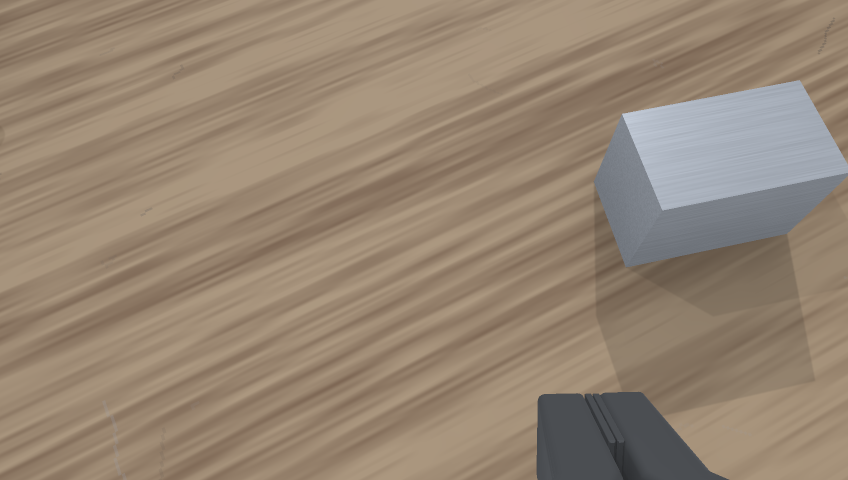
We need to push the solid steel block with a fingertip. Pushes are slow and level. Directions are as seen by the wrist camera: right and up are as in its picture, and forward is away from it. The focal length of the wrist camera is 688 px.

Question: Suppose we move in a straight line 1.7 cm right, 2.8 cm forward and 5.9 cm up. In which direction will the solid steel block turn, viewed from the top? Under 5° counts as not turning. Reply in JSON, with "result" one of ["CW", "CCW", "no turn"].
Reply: {"result": "CW"}

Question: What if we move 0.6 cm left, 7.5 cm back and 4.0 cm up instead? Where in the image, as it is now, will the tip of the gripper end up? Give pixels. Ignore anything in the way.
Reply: (771, 156)

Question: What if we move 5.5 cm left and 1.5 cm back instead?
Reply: (255, 466)
